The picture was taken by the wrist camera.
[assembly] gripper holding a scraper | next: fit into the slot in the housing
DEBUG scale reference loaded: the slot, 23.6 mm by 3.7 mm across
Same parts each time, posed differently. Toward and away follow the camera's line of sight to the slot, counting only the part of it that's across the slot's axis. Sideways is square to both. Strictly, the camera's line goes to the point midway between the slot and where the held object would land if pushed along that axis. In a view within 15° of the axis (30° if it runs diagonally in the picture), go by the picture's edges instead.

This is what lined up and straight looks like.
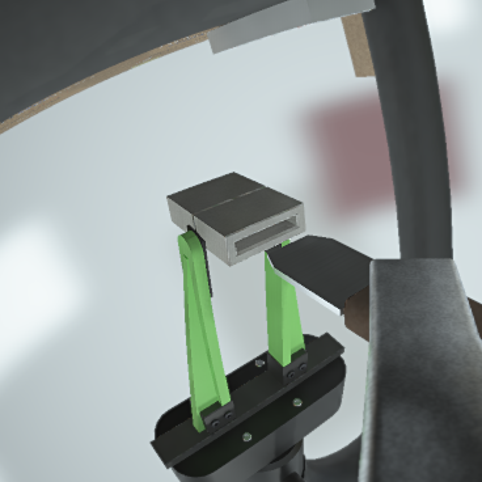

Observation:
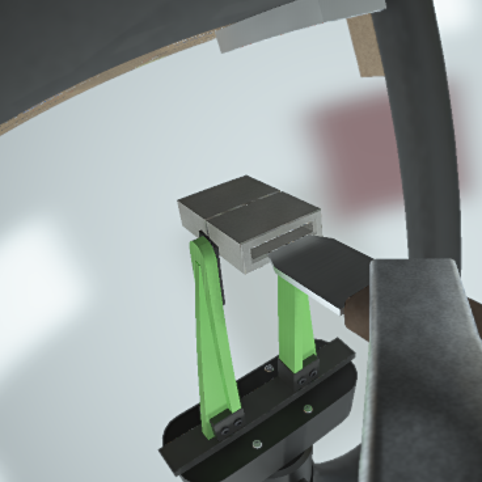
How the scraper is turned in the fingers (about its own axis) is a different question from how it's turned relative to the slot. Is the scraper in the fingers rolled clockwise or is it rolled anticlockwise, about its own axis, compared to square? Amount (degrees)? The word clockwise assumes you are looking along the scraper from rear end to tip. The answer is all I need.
0 degrees

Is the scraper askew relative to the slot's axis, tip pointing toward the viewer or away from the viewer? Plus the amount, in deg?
0 degrees

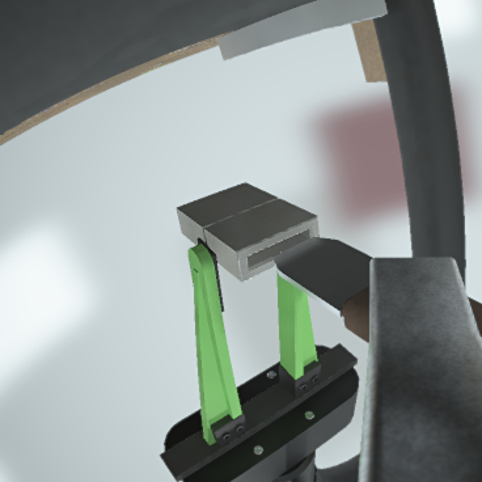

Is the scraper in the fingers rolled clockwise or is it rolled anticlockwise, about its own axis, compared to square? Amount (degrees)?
anticlockwise, 3 degrees

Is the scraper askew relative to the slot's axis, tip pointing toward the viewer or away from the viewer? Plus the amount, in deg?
away, 2 degrees

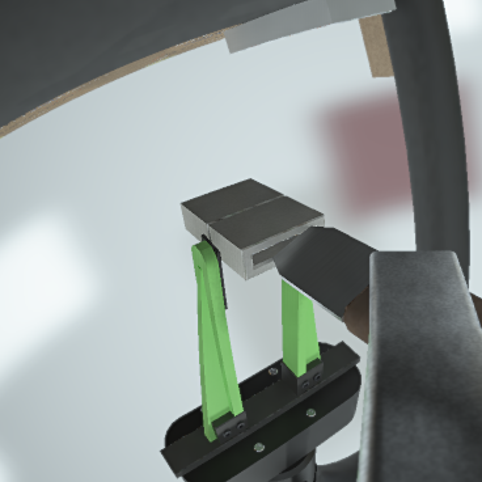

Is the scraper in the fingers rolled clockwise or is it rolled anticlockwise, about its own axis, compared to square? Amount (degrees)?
anticlockwise, 18 degrees

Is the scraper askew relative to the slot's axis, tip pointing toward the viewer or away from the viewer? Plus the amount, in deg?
0 degrees

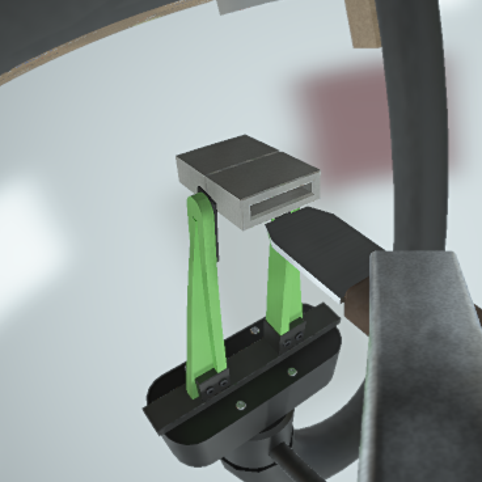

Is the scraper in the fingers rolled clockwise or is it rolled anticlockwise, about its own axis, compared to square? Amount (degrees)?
0 degrees

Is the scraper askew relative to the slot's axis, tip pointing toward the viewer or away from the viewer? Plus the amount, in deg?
toward, 4 degrees

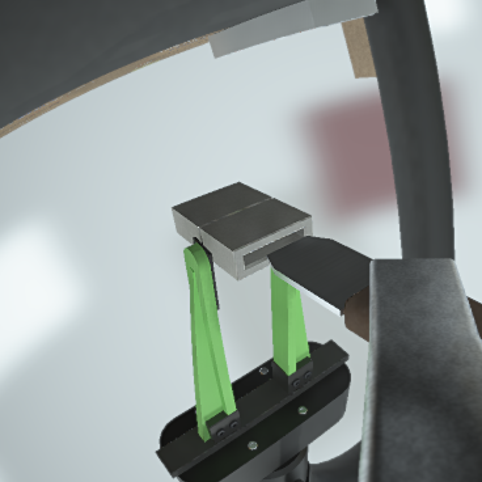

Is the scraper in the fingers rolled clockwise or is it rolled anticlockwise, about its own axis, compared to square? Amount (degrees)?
0 degrees

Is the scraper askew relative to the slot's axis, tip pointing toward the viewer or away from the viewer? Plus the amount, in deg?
0 degrees

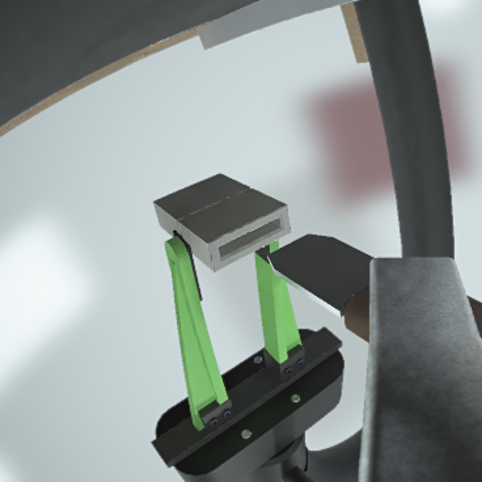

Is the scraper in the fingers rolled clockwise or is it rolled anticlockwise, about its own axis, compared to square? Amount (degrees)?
anticlockwise, 3 degrees

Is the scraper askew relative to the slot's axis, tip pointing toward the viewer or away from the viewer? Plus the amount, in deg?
0 degrees

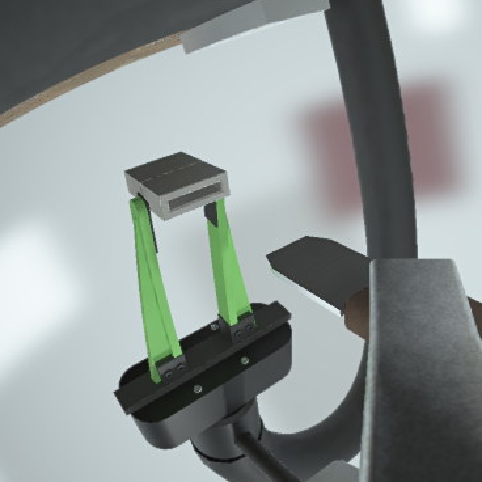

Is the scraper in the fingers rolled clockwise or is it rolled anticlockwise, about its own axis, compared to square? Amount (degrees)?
0 degrees

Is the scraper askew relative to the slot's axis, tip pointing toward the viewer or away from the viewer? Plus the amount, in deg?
0 degrees
